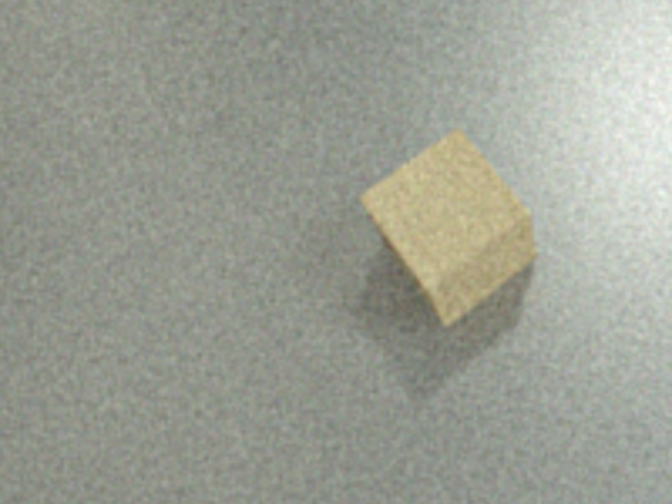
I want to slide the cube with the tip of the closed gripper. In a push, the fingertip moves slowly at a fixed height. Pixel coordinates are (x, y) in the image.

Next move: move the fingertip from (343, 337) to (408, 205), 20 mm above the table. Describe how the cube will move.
It slides, and turns clockwise by about 25° (seen from above).
